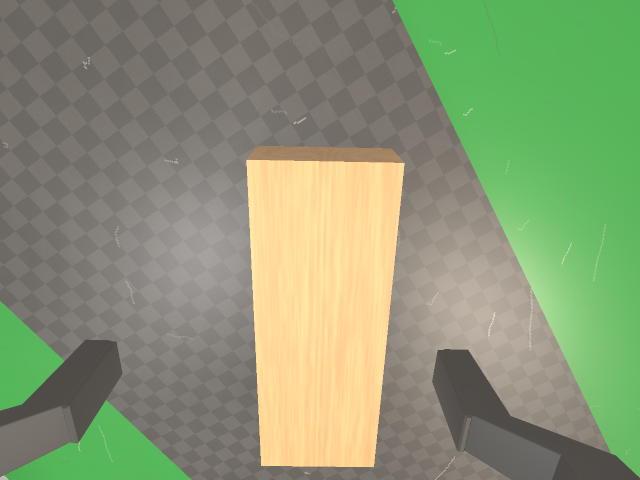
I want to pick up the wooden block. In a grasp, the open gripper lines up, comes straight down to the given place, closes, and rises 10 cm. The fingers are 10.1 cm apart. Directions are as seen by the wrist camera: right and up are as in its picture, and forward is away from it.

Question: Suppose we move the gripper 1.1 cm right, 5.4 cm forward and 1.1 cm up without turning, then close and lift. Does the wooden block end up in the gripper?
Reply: Yes.
